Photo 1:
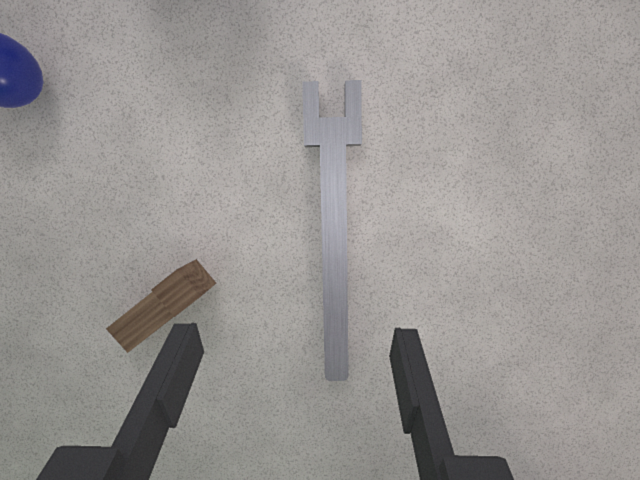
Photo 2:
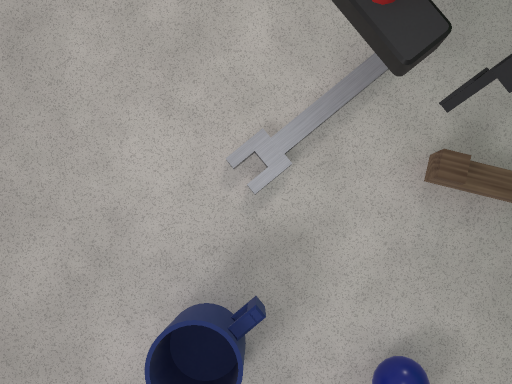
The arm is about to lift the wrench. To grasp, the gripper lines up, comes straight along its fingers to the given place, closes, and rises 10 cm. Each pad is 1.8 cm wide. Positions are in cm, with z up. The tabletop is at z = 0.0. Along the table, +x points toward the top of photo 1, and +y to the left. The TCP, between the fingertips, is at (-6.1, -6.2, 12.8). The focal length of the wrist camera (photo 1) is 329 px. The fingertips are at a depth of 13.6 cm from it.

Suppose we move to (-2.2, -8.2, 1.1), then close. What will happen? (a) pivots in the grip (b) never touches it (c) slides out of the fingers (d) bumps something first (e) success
e

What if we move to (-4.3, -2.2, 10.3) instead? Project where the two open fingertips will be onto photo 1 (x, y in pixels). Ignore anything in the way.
(136, 280) and (300, 283)

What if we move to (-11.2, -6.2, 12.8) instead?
(207, 449) and (387, 454)

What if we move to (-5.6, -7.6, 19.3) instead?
(152, 446) and (519, 455)
